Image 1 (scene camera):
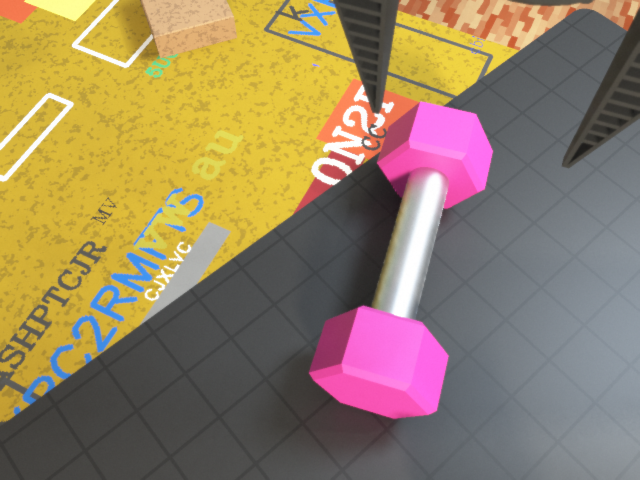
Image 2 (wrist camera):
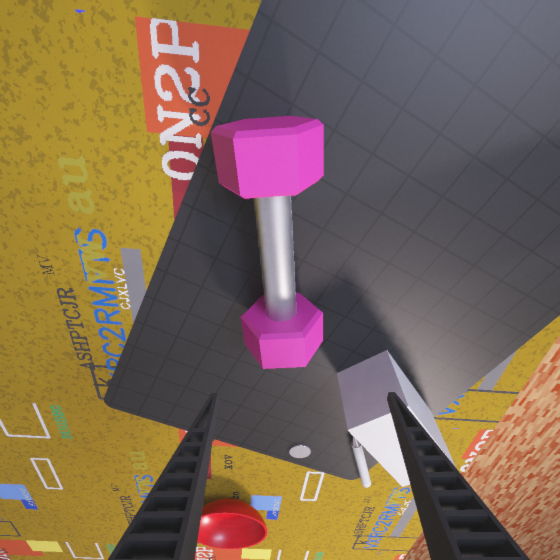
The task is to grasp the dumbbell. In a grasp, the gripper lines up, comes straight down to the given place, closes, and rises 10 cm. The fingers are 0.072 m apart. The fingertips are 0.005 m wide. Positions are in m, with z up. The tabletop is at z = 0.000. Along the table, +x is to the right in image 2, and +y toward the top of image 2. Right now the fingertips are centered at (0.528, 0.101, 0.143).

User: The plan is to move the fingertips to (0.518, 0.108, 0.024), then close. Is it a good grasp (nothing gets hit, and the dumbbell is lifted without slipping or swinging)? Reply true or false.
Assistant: true
